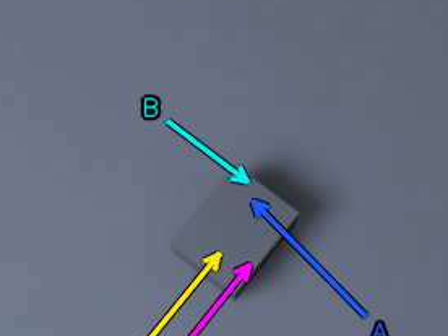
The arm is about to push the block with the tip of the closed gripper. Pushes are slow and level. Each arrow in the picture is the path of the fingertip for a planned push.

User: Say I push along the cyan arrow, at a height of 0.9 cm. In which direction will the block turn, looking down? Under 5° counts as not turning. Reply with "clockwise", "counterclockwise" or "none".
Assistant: clockwise
